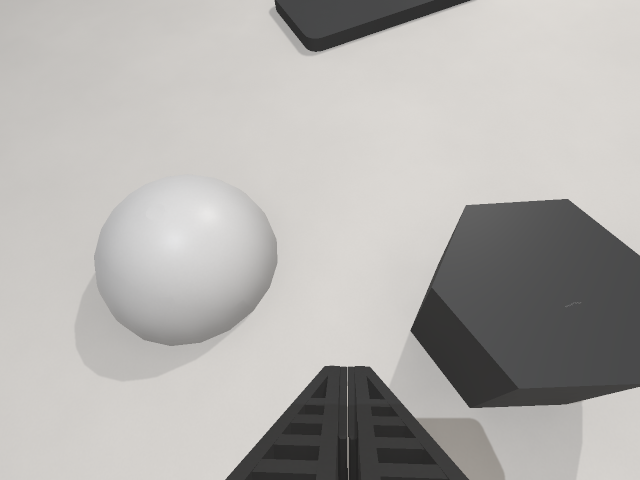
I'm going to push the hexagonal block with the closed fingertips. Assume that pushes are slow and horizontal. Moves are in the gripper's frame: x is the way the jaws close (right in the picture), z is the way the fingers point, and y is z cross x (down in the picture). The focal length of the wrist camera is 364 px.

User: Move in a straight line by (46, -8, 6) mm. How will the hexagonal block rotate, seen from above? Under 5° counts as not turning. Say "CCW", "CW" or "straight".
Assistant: CCW

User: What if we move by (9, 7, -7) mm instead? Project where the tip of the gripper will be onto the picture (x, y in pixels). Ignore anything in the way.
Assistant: (380, 432)

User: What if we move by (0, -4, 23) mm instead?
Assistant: (347, 347)

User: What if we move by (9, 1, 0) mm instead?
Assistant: (378, 397)
